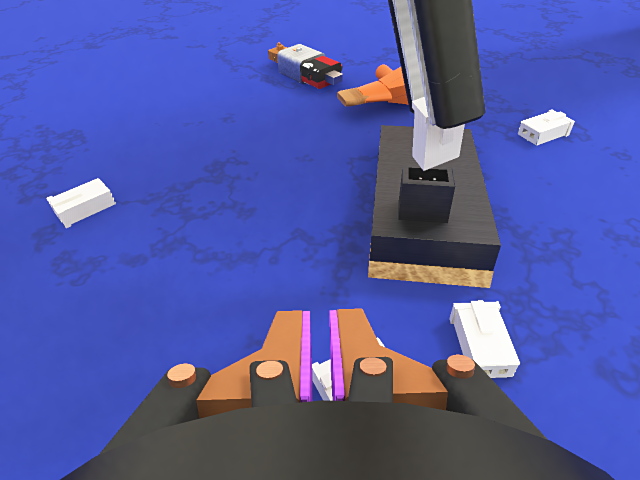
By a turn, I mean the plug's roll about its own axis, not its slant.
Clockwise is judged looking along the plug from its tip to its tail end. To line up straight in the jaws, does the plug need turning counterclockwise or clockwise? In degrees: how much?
Counterclockwise, 10 deg
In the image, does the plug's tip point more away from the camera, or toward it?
Away
